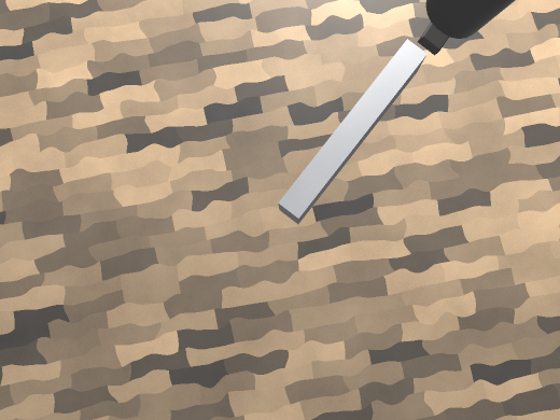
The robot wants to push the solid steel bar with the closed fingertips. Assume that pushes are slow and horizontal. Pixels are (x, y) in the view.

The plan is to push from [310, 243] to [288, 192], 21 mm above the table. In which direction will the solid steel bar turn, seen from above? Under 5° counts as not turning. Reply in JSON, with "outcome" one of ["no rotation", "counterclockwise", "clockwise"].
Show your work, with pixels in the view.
In the view, it goes mostly up.
The center of mass is at [351, 133].
The push's line passes left of the center of mass.
Pushing up, left of the center of mass, turns it clockwise.
Answer: {"outcome": "clockwise"}
